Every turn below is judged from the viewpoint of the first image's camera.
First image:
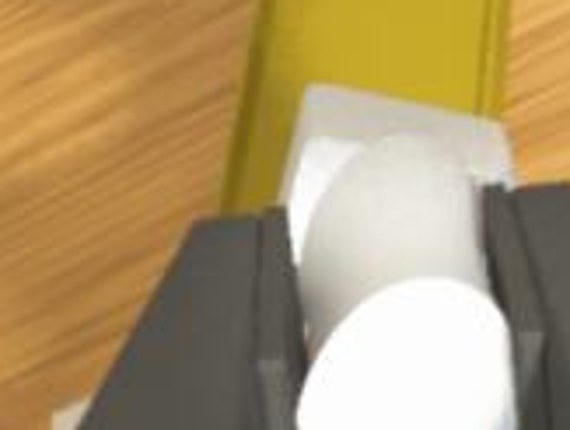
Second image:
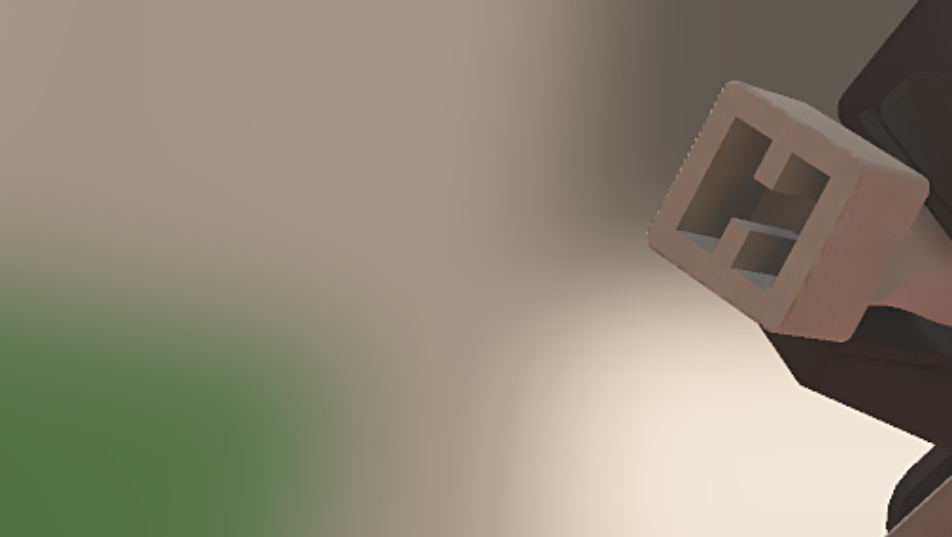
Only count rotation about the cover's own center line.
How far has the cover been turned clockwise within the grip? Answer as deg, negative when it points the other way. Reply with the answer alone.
19.3
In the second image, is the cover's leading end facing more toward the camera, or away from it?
Toward
